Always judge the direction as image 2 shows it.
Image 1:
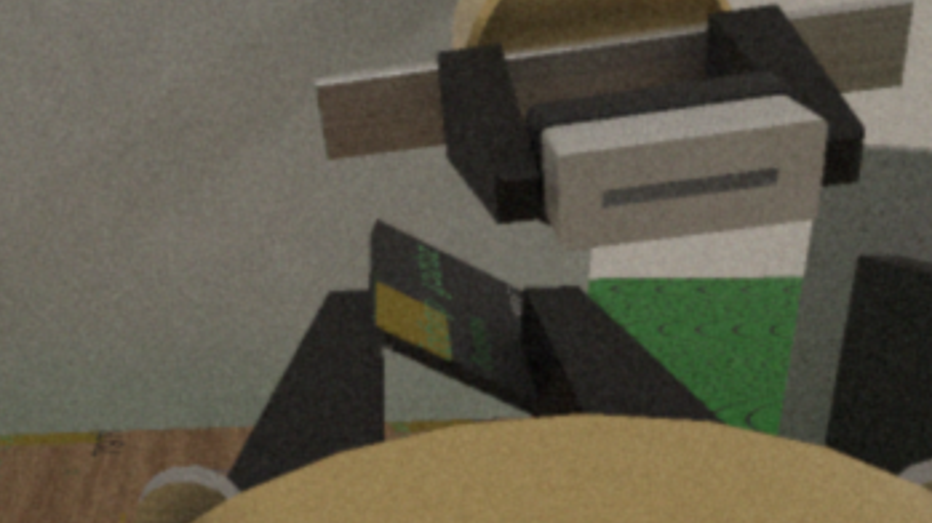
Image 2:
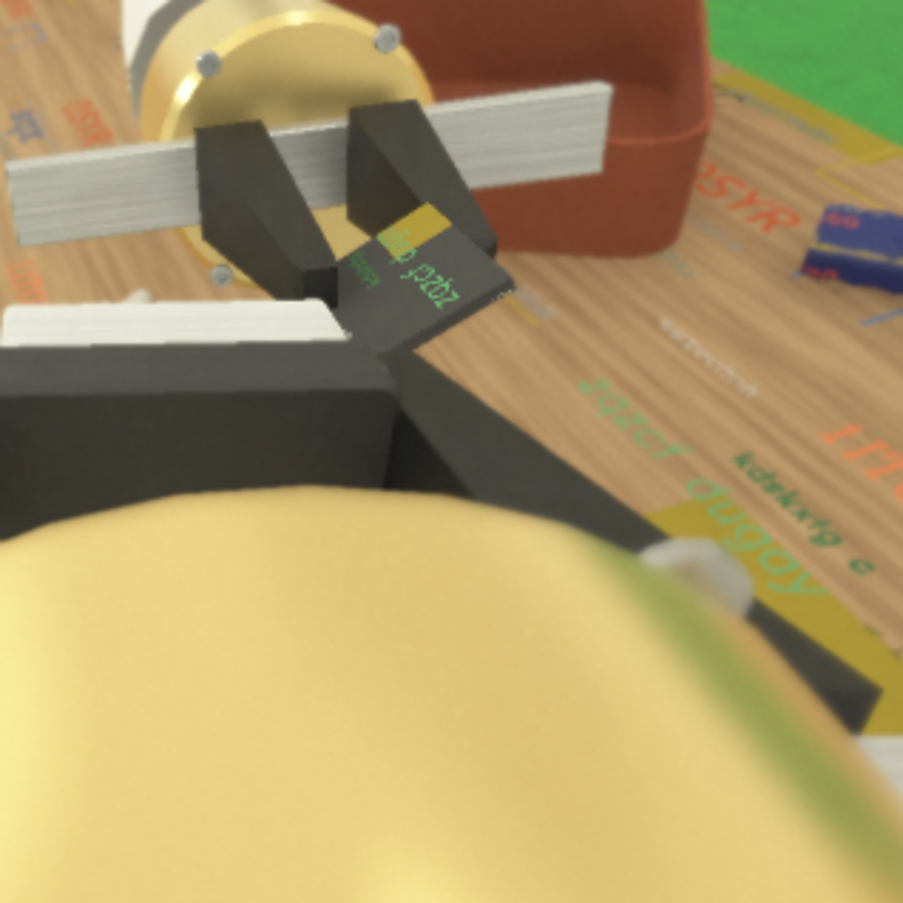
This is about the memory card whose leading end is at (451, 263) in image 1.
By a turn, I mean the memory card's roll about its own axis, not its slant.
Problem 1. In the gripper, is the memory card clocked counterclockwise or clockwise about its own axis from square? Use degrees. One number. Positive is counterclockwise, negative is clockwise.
+29
